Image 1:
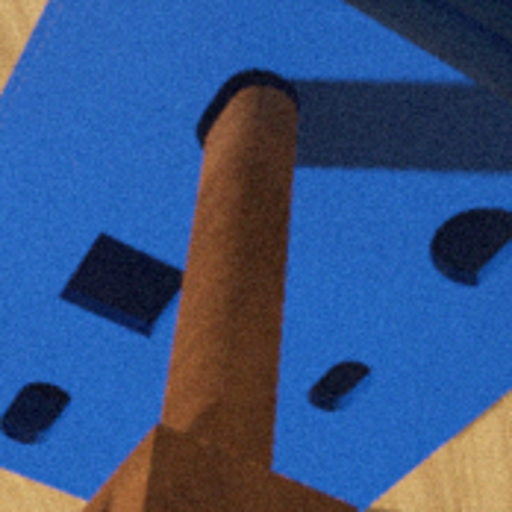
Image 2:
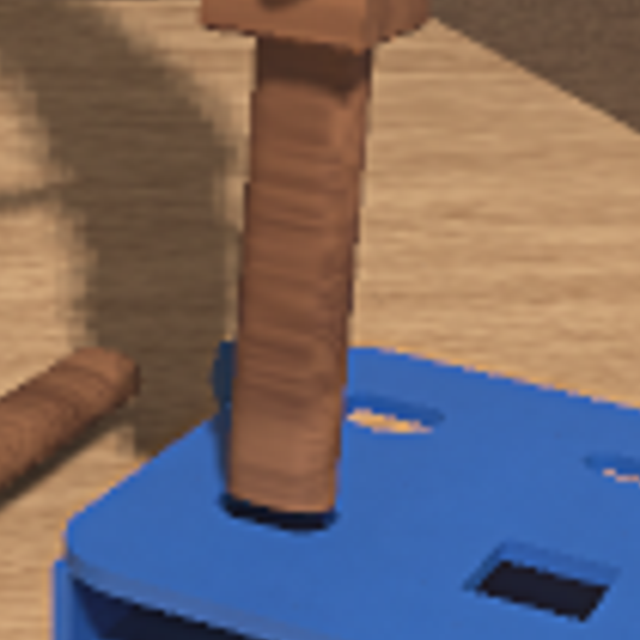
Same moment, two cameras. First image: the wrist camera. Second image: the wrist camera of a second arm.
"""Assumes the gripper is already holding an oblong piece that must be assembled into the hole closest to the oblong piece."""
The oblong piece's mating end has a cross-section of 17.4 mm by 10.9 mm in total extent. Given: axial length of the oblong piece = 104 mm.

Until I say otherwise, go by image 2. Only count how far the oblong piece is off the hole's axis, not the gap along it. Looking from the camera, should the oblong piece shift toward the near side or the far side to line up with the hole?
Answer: Near side
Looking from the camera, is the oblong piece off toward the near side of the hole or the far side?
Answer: Far side
